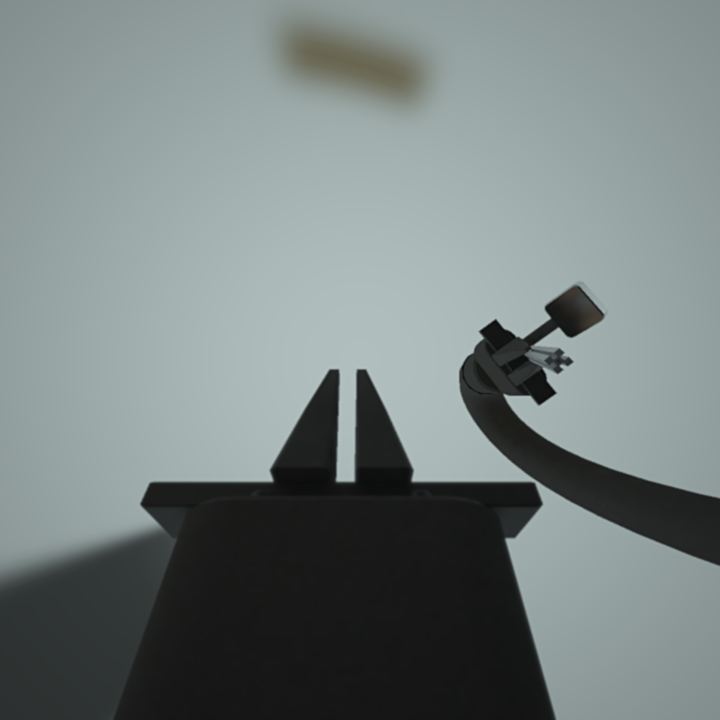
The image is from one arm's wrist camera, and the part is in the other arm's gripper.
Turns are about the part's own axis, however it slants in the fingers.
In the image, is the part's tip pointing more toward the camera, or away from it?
Toward

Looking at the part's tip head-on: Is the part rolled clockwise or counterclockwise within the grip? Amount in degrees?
5° counterclockwise
